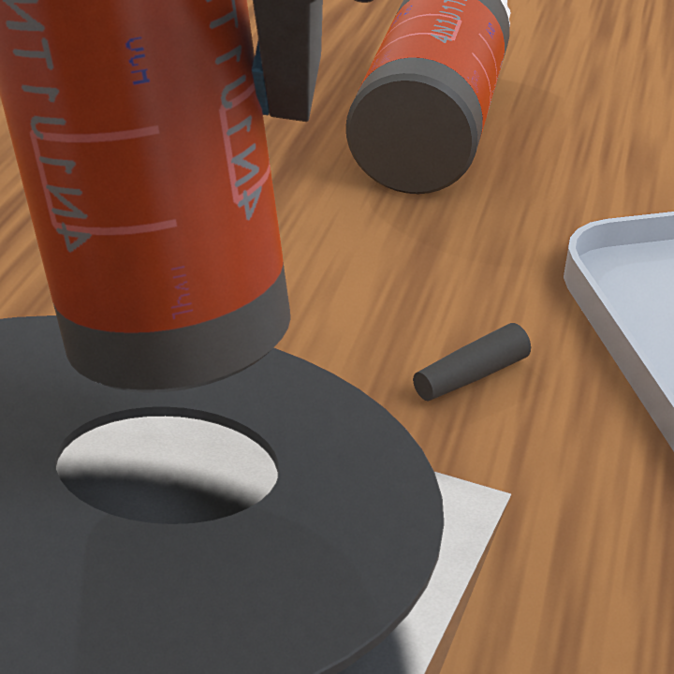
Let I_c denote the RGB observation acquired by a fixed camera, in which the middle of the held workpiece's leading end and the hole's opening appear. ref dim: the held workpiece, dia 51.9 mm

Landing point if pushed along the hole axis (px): (172, 463)
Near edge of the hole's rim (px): (164, 523)
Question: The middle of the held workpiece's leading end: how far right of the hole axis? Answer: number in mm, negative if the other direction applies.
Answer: 0.8
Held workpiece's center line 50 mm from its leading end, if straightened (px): (193, 124)
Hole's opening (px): (168, 460)
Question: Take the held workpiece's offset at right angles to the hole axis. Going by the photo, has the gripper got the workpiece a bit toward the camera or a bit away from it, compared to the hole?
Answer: A bit toward the camera, 1.0 mm.
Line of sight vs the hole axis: 58.4°
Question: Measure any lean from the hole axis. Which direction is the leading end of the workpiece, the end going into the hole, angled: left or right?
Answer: right
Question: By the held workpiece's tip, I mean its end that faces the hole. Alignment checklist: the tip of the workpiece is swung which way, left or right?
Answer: right
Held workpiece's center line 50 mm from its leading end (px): (140, 130)
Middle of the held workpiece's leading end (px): (180, 335)
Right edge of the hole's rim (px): (278, 465)
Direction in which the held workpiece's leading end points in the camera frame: [0.10, 0.86, 0.50]
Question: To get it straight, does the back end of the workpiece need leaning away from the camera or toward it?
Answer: Away from the camera
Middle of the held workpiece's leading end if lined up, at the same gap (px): (176, 333)
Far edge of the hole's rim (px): (172, 407)
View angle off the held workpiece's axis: 61.1°
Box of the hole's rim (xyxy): [56, 406, 278, 523]
